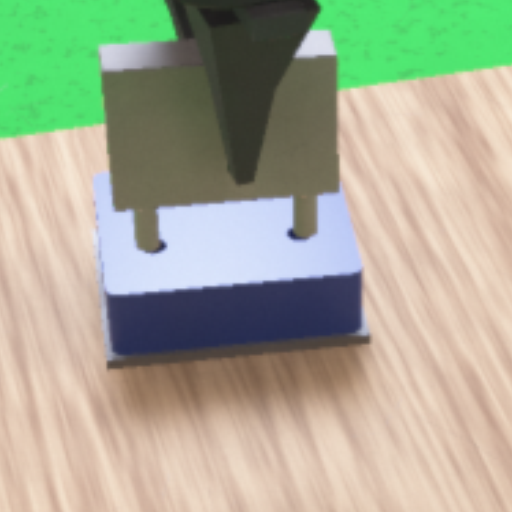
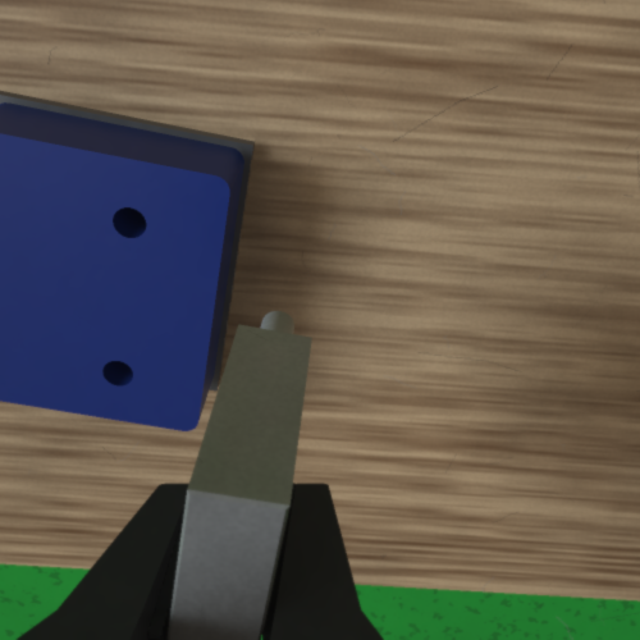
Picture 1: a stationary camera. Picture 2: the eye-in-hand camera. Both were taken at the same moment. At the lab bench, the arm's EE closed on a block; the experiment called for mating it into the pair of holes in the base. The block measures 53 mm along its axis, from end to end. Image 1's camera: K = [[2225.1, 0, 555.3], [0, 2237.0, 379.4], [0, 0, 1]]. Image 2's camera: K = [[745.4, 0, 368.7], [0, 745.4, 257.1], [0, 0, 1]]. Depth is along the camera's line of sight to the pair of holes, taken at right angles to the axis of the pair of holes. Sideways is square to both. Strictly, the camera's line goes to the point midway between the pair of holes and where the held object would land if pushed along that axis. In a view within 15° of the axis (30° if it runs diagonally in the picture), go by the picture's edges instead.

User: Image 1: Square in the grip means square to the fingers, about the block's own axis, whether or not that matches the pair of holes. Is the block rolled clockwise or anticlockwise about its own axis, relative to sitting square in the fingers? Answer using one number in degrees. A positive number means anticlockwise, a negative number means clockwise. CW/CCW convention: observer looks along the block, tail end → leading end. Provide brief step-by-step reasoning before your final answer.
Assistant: Across its leading end, its midline runs from x=135, y=247 to x=317, y=231
Square in the fingers, that would run from x=139, y=258 to x=313, y=221
So it's rolled about 12° clockwise
=> -12
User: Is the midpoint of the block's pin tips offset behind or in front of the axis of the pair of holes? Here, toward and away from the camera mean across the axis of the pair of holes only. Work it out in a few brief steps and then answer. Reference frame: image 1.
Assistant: Image 1: leading end at x=227, y=239, pair of holes at x=227, y=239
Image 2: leading end at x=263, y=406, pair of holes at x=123, y=301
Let g be the gap along the axis, d the offset away from image 1's camera, and s the offset to the right in image 1
s ≈ 0.1 mm
In image 1 it looks 0.1 mm out along the axis: 0.82 g + 0.58 d = 0.1
In image 2 it looks 33.2 mm across the axis (right is positive): -0.95 d - 0.31 s = 33.2
Solving: g = 24.9 mm, d = -35.0 mm
=> in front
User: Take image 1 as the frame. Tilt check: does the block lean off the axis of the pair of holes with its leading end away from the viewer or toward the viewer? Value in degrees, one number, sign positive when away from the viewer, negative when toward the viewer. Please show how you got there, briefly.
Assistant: Leading end at x=227, y=239
20 mm back along its center line: x=223, y=171
If it were straight, that would be at x=223, y=171
The difference has a component of 0.0 px away from the viewer
At about 2.32 px/mm, that's 0.0 / 2.32 = 0.0 mm
Its tail end leans asin(0.0 / 20) = 0° that way
=> 0
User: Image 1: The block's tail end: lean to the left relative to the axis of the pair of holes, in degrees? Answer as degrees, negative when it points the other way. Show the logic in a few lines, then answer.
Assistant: Leading end at x=227, y=239
20 mm back along its center line: x=223, y=171
If it were straight, that would be at x=223, y=171
The difference has a component of 0.0 px to the right
At about 4.2 px/mm, that's 0.0 / 4.2 = 0.0 mm
Its tail end leans asin(0.0 / 20) = 0° that way
=> 0
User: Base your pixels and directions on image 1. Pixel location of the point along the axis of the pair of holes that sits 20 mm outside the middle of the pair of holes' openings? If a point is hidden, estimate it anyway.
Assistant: x=223, y=176
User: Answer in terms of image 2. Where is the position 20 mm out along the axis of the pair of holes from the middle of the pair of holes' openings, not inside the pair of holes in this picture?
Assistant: x=93, y=350
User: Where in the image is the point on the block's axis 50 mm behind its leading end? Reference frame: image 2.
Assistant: x=216, y=630
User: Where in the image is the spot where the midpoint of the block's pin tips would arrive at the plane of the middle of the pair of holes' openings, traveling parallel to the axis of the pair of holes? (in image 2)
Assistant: x=277, y=339
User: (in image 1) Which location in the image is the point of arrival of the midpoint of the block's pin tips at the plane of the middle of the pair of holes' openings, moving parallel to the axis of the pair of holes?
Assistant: x=231, y=320
